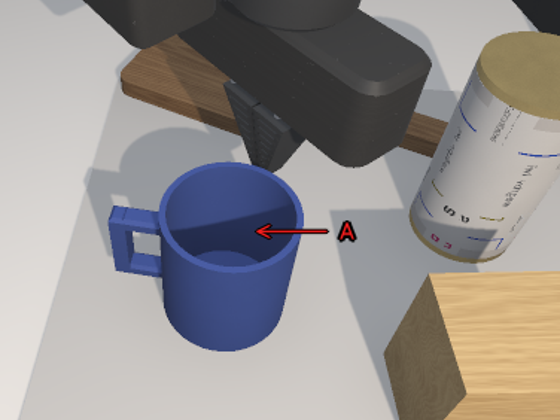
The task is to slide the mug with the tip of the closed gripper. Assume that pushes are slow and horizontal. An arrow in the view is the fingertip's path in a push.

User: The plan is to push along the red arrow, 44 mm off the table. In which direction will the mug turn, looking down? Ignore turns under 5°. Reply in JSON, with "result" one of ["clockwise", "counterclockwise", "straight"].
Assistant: {"result": "counterclockwise"}
